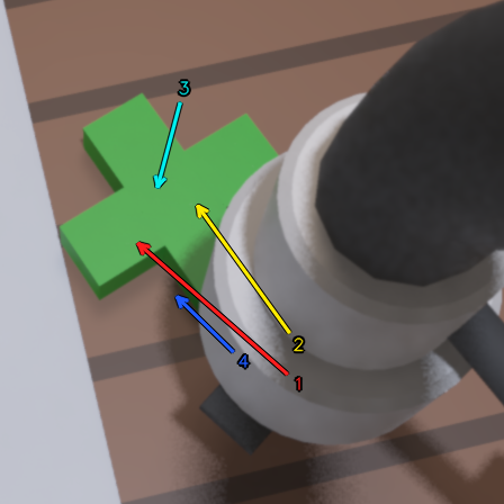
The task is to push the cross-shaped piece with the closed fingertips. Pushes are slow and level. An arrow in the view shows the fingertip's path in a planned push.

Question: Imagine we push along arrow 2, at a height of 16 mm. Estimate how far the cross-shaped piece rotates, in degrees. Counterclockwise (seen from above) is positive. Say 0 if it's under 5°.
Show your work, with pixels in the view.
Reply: The push goes from (288, 332) to (198, 206).
In the view, it goes mostly up.
The center of mass is at (173, 206). Projected to the push's height, it's at (174, 201).
The push's line passes right of the center of mass.
Pushing up, right of the center of mass, turns it counterclockwise.
Answer: 15
